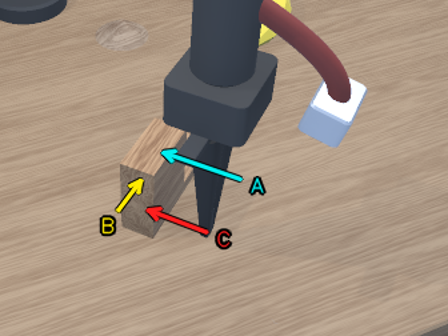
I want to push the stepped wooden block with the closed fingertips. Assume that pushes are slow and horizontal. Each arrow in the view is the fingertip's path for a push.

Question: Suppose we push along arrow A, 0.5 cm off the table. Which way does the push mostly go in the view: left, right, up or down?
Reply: left

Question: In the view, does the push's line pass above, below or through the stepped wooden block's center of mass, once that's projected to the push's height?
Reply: Above it

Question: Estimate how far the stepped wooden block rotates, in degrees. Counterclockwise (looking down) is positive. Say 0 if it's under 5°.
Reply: 30
